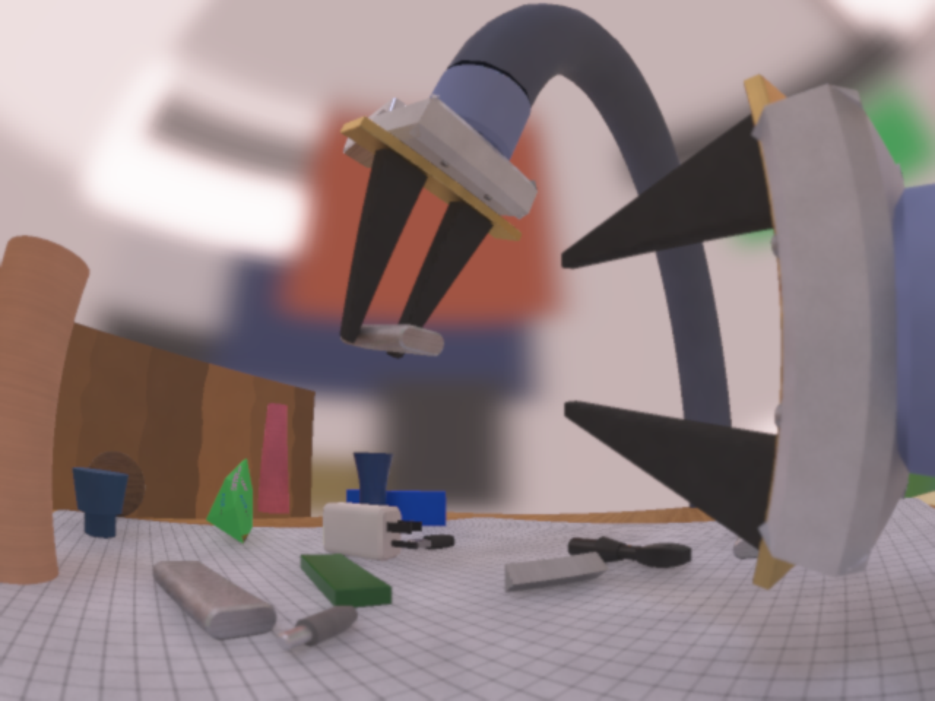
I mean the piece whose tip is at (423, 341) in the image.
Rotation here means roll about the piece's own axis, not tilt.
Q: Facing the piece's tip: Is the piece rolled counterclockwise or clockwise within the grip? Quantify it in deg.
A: Counterclockwise, 5 deg
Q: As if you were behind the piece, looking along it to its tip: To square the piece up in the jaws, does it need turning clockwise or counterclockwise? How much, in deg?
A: Counterclockwise, 5 deg
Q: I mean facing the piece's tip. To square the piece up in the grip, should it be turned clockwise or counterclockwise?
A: Clockwise
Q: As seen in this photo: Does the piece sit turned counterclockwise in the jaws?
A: Yes
